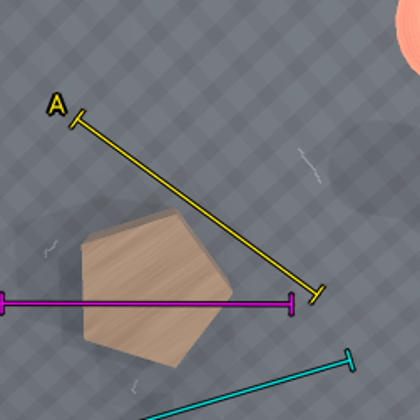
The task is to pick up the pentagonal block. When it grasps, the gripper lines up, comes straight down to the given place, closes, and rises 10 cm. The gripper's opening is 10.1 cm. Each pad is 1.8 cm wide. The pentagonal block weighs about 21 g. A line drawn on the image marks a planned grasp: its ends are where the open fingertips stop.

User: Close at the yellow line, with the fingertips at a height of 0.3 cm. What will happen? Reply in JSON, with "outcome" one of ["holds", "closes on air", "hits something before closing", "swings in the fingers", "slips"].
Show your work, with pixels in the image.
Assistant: Open fingertips: [77, 119] and [317, 294]
Way in: clear.
The fingers overlap it by 1.8 cm from their tips.
They meet a corner or a slope.
That's too steep for friction to hold.
Answer: {"outcome": "slips"}
